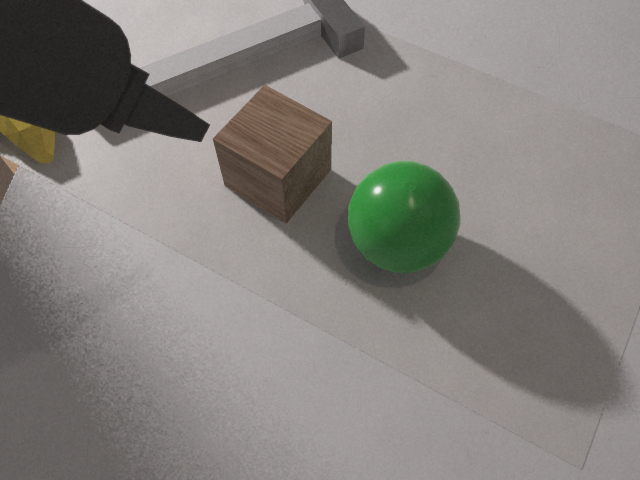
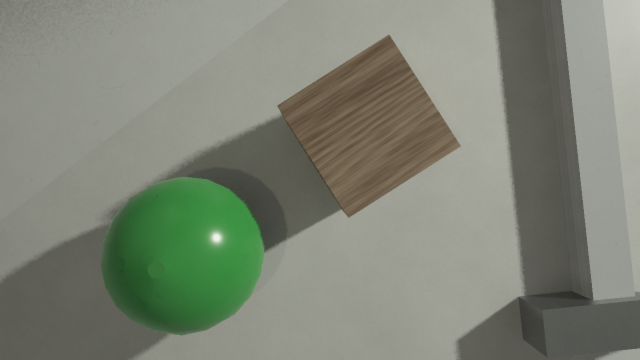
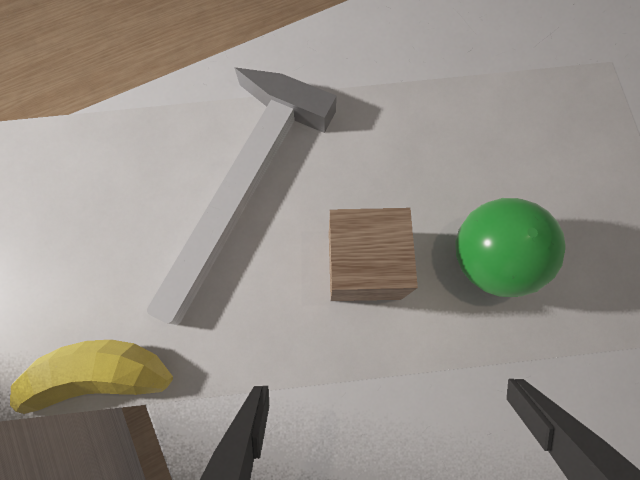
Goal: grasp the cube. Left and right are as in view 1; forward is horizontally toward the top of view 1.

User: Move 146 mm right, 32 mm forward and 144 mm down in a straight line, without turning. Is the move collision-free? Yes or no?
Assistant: No
